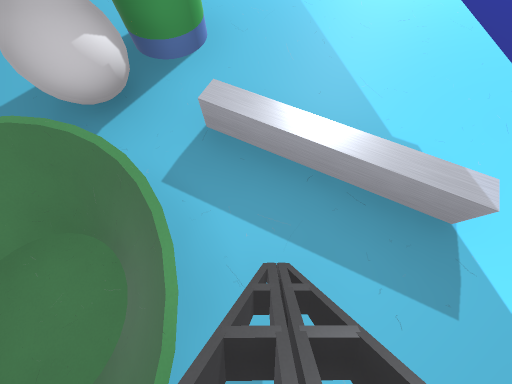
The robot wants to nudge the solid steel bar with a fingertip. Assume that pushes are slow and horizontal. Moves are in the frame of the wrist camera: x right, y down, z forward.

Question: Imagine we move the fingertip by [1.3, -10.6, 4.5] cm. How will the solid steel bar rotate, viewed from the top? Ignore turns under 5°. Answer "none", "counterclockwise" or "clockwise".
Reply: clockwise

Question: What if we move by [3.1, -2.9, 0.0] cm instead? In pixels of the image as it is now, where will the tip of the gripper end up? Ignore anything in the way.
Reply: [345, 204]

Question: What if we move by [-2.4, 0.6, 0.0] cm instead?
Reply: [222, 280]

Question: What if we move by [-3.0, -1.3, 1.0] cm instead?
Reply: [213, 234]

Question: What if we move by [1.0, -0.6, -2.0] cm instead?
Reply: [310, 274]
